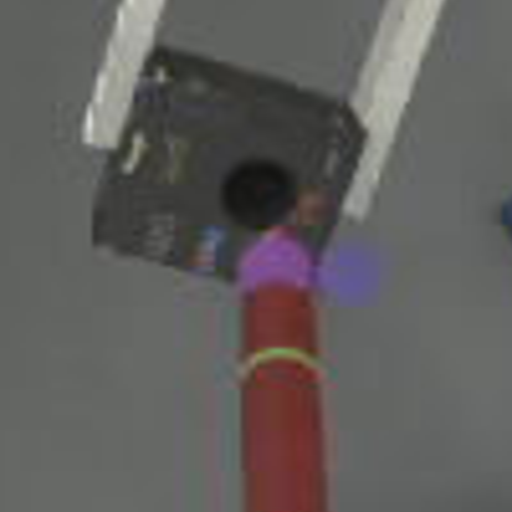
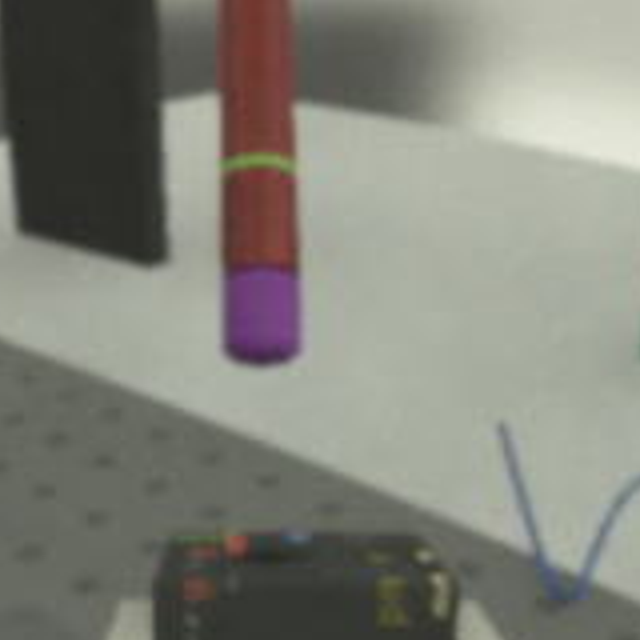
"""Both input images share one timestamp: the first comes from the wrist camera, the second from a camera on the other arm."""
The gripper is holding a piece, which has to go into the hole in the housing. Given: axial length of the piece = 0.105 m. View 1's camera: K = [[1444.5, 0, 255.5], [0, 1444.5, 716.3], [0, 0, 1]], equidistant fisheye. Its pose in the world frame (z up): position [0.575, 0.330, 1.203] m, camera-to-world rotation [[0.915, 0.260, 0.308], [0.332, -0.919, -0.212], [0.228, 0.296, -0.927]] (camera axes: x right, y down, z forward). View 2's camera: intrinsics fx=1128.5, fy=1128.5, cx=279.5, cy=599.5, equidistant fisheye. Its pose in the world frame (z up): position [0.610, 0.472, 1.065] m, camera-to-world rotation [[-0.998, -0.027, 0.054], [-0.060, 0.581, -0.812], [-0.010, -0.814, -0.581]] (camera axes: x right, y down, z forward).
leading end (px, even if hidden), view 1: (274, 261)
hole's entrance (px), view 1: (259, 197)
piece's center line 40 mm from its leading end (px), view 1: (283, 473)
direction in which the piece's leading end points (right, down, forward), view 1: [-0.02, -0.83, 0.56]
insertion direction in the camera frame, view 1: [-0.09, -0.62, 0.78]
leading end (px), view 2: (262, 358)
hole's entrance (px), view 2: (264, 552)
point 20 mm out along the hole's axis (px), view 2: (265, 387)
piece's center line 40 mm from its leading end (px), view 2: (255, 71)
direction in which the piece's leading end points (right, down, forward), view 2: [0.03, 1.00, -0.07]
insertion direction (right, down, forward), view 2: [-0.01, 0.97, 0.24]
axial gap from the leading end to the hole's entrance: 23.4 mm
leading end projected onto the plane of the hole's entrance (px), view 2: (260, 549)
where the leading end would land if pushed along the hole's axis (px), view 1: (259, 207)
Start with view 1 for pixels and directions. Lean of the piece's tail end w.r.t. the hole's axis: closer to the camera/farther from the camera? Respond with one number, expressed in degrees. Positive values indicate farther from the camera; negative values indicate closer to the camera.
16
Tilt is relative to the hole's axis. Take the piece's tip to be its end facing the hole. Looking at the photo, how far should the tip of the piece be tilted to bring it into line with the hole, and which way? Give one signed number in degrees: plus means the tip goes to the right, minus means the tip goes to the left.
-8°
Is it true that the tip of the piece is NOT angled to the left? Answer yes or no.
yes
